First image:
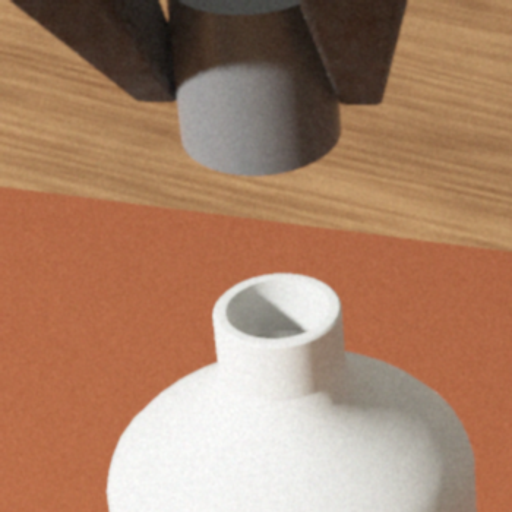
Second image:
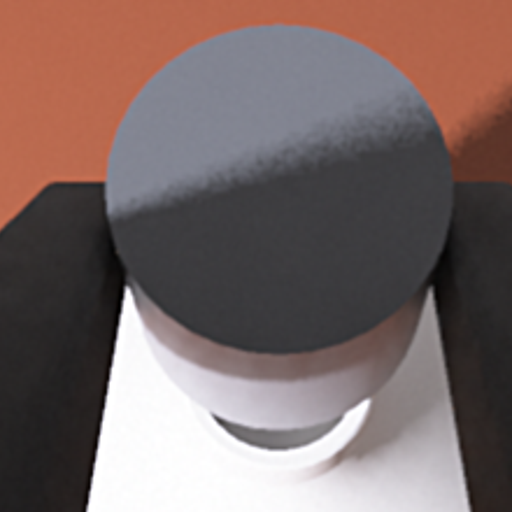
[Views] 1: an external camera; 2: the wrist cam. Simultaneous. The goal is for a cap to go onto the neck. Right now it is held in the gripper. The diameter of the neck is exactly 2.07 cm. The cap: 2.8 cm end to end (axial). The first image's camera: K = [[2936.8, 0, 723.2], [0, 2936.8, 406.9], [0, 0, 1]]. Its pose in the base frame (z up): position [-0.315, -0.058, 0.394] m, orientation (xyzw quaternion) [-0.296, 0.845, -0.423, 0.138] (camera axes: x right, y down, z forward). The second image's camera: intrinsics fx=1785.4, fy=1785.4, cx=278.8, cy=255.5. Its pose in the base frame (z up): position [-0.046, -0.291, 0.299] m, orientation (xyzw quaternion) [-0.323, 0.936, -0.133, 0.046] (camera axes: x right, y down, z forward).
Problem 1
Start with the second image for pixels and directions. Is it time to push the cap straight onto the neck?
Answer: Yes. It's lined up and straight, so guide it straight on.

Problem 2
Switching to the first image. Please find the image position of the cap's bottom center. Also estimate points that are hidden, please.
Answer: (261, 134)

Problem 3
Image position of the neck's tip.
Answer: (277, 308)

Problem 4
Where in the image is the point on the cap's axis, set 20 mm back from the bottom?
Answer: (251, 21)

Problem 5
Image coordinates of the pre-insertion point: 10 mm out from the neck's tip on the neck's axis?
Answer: (272, 258)

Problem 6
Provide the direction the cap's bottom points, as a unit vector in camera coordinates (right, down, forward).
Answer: [-0.02, 0.80, 0.60]

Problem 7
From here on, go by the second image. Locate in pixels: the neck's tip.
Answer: (278, 371)

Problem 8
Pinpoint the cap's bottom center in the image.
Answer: (279, 288)

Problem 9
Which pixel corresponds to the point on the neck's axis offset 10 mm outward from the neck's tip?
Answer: (278, 349)

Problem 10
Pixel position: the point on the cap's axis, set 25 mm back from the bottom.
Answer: (279, 199)

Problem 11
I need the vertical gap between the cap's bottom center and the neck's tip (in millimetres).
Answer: 33.4 mm

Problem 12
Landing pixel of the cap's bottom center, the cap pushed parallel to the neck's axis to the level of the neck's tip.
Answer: (279, 372)

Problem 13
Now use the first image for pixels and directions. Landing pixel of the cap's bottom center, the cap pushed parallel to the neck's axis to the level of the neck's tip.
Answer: (277, 309)
